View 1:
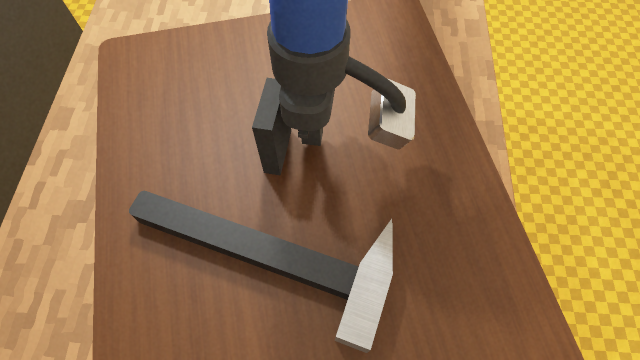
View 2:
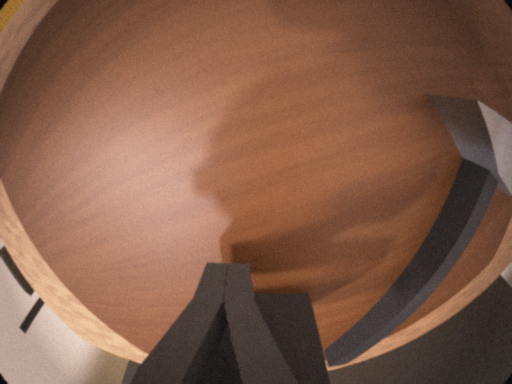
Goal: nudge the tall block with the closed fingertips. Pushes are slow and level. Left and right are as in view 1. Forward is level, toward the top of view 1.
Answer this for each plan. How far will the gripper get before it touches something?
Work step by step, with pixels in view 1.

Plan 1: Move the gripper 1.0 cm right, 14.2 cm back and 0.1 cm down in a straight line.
Path of the gripper's tip: (312, 137) to (321, 262)
Height above the table: 1.1 cm to 1.0 cm
After 12.3 cm, a finger hits the hammer at (307, 248).
Answer: About 12.3 cm
